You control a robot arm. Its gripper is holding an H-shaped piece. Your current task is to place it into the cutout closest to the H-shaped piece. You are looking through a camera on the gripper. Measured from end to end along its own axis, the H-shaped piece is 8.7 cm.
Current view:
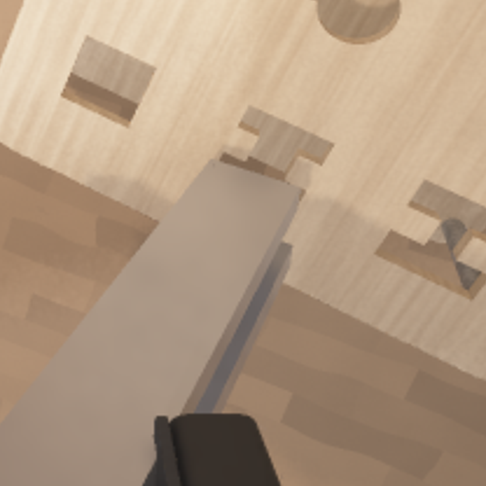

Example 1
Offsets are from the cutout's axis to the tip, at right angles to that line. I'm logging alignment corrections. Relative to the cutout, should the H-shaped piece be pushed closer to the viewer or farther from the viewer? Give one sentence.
It should be pushed closer to the viewer.

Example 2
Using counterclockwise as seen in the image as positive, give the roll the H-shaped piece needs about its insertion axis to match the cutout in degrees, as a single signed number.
-19.4

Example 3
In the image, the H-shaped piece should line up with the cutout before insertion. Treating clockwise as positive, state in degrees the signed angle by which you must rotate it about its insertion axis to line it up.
+19.4°

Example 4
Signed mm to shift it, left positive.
-3.9 mm

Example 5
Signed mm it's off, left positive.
3.9 mm

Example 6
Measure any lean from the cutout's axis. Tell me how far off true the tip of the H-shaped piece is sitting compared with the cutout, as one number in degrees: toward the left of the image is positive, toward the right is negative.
-16.4°

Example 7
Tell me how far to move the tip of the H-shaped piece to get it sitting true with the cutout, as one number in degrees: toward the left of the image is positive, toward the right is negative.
16.4°

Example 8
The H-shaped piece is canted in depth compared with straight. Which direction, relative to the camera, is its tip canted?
Away from the camera

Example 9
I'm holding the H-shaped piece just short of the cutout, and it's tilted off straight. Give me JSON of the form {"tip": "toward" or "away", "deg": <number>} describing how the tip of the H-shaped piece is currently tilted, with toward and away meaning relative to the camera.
{"tip": "away", "deg": 4.7}

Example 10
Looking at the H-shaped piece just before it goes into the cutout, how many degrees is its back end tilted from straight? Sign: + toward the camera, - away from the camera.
+4.7°
